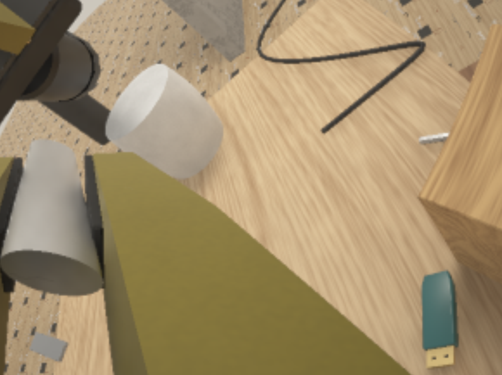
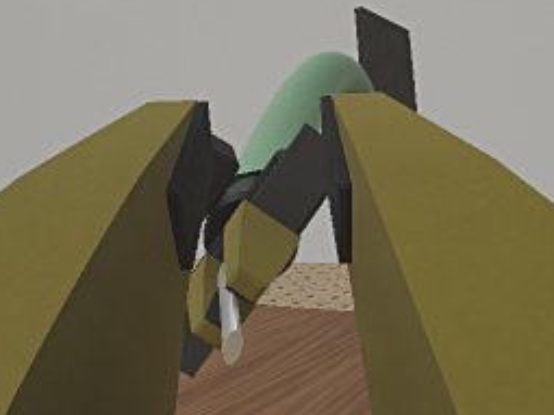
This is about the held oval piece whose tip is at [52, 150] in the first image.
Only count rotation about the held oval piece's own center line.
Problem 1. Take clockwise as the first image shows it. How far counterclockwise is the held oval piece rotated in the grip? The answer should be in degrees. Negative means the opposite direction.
-19

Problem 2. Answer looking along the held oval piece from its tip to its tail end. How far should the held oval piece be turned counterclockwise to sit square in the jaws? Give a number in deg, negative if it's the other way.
-19

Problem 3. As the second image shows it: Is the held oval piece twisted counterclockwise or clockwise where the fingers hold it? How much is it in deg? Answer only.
19 degrees counterclockwise

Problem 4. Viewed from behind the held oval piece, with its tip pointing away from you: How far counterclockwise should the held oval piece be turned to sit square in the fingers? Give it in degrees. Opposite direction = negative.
19
